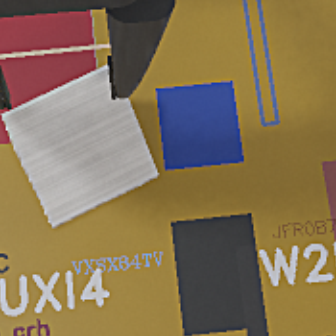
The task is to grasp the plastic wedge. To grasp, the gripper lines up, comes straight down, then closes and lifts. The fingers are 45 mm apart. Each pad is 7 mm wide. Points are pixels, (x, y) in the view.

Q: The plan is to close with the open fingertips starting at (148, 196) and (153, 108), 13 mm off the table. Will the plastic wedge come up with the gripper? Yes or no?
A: No
